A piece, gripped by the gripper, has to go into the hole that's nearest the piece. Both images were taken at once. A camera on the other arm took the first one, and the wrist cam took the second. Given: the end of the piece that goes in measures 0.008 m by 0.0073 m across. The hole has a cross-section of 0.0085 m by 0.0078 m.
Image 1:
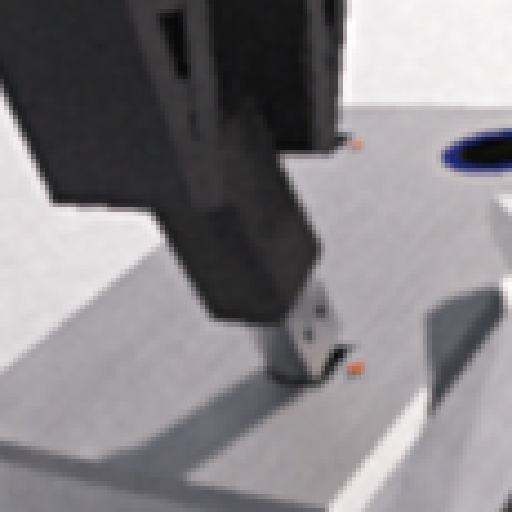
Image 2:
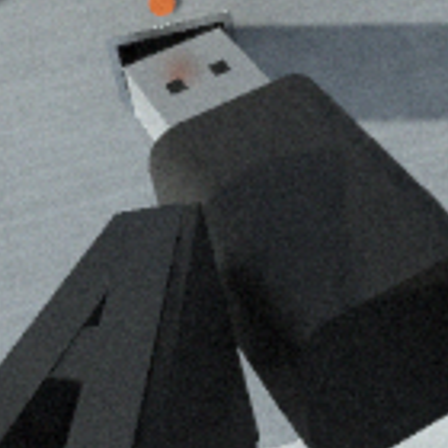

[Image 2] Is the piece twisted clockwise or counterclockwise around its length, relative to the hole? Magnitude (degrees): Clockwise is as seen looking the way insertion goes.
0°
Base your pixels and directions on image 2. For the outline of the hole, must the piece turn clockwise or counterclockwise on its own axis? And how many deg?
0°
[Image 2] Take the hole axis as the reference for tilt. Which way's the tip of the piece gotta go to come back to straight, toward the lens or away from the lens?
Toward
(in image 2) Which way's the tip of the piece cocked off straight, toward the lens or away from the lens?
Away
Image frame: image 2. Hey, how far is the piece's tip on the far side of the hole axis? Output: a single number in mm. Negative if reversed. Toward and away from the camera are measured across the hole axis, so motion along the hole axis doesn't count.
0.1
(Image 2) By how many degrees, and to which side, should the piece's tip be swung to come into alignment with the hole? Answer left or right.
19 degrees, right
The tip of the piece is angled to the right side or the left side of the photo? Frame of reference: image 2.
It is angled to the left side.
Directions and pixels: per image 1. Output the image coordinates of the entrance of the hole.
(305, 363)
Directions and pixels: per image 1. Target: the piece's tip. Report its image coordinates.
(303, 352)
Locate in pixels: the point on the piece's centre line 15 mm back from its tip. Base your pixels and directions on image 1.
(257, 264)
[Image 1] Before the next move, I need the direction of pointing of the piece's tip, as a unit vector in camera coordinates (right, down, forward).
[0.40, 0.71, 0.58]
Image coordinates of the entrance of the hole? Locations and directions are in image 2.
(180, 75)
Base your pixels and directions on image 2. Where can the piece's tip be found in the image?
(180, 86)
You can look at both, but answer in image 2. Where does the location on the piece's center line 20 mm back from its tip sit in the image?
(289, 217)
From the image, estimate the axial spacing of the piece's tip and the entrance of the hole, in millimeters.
1.4
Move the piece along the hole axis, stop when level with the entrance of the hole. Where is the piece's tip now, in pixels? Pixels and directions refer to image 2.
(180, 76)
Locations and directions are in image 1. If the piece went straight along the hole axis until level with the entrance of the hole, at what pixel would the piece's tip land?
(305, 362)
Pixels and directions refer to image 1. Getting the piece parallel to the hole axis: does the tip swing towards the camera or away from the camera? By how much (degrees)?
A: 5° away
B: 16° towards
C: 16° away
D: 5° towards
B
